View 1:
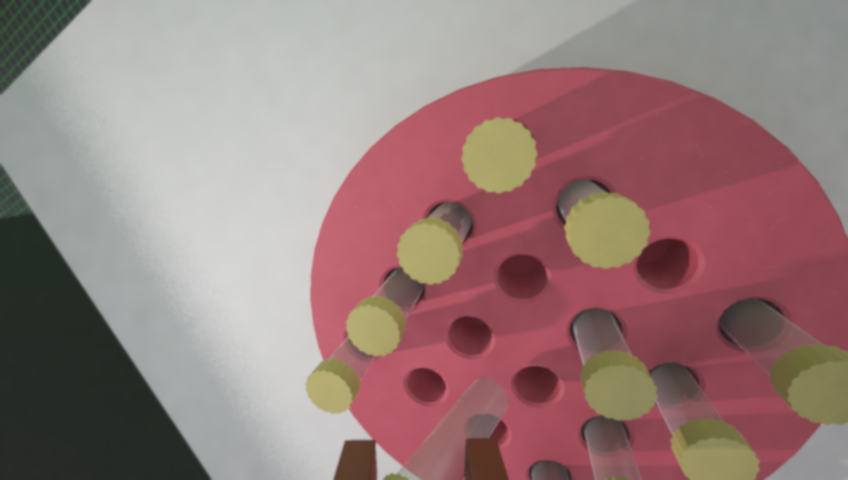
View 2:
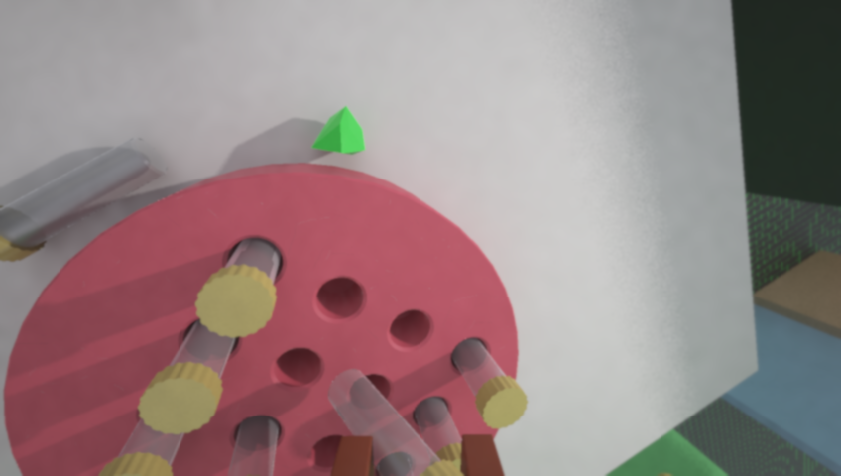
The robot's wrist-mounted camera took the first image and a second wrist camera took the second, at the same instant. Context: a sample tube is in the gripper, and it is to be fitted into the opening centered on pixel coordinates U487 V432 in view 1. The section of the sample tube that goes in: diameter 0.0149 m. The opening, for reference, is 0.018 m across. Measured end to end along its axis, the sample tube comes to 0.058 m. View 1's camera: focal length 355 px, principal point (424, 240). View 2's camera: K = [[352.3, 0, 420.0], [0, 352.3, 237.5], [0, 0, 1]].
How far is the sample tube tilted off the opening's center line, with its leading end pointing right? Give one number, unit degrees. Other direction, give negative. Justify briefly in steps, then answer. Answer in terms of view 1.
Leading end at (491, 393)
30 mm back along its center line: (450, 449)
If it were straight, that would be at (484, 462)
The difference has a component of 35.9 px left
At about 3.32 px/mm, that's 35.9 / 3.32 = 10.8 mm
Its rear end leans asin(10.8 / 30) = 21° that way, so its leading end points right
Answer: 21
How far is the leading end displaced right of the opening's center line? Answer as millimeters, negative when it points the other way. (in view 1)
0.0
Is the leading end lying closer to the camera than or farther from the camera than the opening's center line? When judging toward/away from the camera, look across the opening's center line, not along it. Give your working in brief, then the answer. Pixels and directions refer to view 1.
View 1: leading end at (491, 393), opening at (487, 432)
View 2: leading end at (345, 385), opening at (340, 300)
Let g be the gap along the axis, d the offset away from view 1's camera, and s the offset to the right in view 1
s ≈ 0.0 mm
In view 1 it looks -13.2 mm out along the axis: 0.71 g + 0.7 d = -13.2
In view 2 it looks 32.1 mm out along the axis: 0.45 g - 0.89 d - 0.08 s = 32.1
Solving: g = 11.3 mm, d = -30.3 mm
Answer: closer
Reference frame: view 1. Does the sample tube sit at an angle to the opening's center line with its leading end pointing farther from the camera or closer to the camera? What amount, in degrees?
1° closer
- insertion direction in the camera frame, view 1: [0.25, -0.29, 0.92]
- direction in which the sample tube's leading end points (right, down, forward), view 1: [0.58, -0.25, 0.78]
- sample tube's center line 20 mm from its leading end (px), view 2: (371, 419)
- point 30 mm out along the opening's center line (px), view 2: (346, 344)
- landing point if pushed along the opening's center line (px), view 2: (343, 367)
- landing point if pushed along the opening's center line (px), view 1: (493, 374)
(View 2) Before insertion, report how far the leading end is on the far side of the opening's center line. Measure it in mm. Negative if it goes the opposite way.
30.2
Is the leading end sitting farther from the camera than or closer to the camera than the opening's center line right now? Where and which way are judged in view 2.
farther
